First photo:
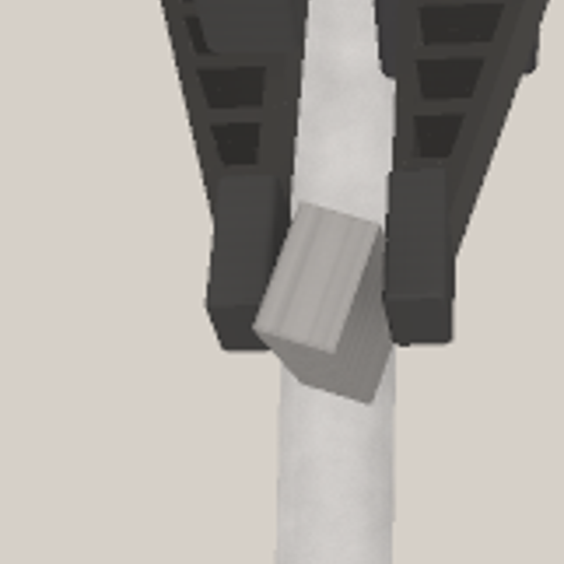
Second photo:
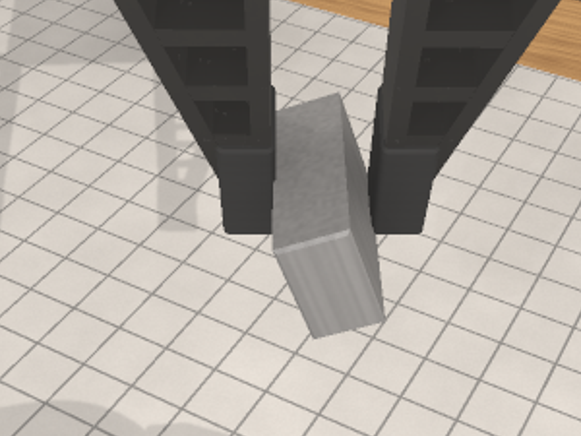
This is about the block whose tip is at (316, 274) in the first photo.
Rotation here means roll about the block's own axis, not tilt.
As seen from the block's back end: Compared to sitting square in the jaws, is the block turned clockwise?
No
